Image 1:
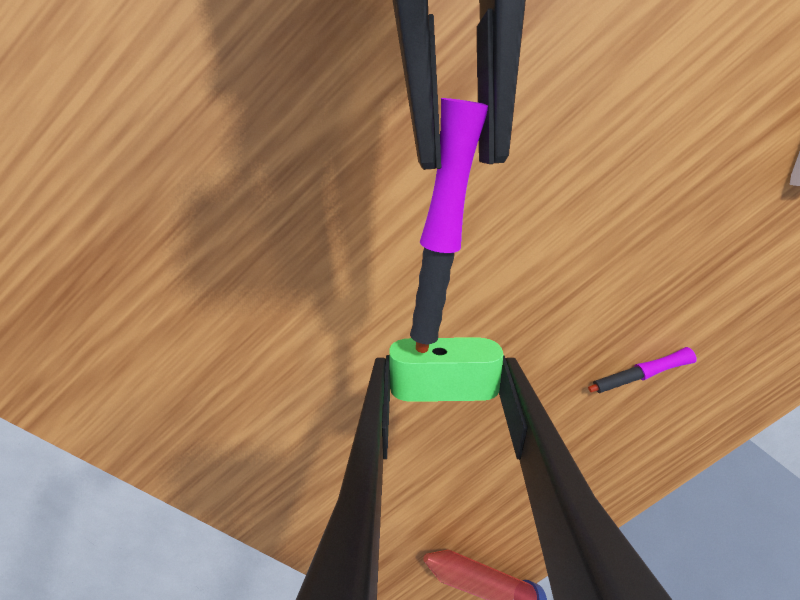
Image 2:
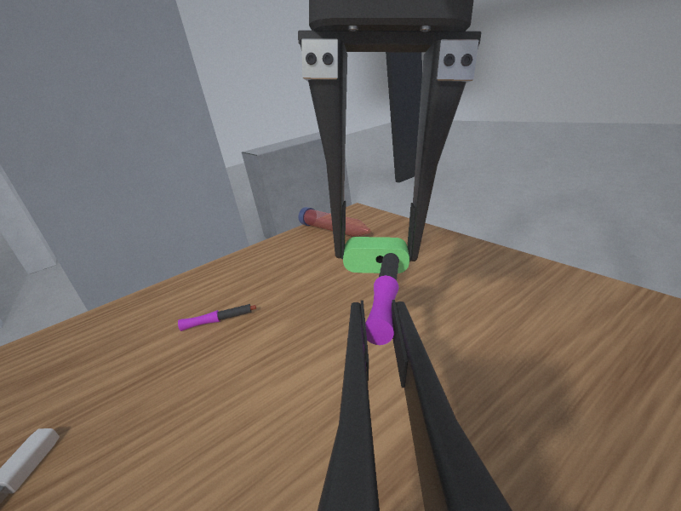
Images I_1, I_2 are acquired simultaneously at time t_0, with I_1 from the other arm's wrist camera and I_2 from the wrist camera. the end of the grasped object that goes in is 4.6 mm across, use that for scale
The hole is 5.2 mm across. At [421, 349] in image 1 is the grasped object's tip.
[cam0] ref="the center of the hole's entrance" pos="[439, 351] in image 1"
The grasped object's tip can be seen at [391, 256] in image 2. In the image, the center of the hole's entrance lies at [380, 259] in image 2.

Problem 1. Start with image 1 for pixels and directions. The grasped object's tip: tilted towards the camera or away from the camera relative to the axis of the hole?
away

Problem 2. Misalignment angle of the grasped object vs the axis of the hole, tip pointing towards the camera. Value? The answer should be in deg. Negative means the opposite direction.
-5

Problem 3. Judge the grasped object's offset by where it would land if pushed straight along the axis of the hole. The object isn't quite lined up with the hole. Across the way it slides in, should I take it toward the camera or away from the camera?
away

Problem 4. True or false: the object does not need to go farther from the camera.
False

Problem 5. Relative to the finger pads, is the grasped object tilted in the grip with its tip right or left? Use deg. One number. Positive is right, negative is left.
-12

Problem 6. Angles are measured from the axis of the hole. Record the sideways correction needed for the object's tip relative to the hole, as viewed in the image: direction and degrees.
Right, 8°
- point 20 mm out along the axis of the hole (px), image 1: [441, 300]
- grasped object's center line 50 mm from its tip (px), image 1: [446, 207]
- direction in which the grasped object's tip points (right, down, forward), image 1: [-0.12, 0.87, 0.48]
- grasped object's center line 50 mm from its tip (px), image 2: [384, 298]
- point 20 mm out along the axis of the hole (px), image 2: [380, 276]
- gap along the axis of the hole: 3.2 mm
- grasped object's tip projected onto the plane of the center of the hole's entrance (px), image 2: [391, 254]
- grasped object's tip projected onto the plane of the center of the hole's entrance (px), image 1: [421, 357]

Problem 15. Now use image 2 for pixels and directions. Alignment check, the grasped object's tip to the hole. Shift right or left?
left

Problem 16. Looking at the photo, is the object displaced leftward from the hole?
No
